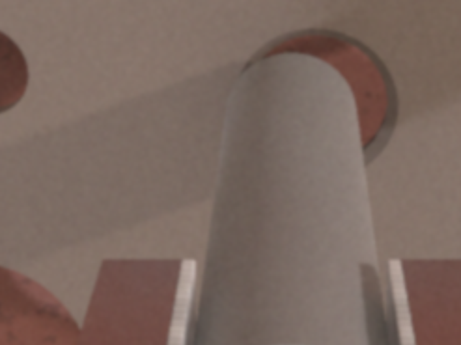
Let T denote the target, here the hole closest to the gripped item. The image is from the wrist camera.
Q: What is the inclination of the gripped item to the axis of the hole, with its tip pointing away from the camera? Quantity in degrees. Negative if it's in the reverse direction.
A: +3

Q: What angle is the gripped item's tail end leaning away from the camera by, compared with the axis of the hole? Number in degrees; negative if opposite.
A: -3

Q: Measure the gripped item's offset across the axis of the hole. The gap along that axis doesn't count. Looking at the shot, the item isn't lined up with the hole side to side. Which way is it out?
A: Left

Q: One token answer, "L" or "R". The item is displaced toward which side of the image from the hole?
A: L

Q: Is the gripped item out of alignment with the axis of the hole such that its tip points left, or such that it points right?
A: left

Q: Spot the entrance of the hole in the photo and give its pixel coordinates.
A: (316, 105)

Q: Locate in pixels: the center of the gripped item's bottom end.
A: (291, 111)

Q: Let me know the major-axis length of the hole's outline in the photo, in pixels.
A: 142

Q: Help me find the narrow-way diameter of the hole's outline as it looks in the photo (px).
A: 130

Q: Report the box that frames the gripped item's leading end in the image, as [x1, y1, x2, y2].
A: [237, 60, 345, 161]

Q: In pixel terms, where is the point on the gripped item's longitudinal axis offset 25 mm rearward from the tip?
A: (291, 168)

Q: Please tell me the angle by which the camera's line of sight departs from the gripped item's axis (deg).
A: 21

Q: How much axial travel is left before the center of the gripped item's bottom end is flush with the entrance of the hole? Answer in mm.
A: 2.8 mm

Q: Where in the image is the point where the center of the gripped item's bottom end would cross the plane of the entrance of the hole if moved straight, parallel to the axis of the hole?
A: (292, 105)

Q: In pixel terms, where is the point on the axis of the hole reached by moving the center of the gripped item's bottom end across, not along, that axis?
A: (314, 112)
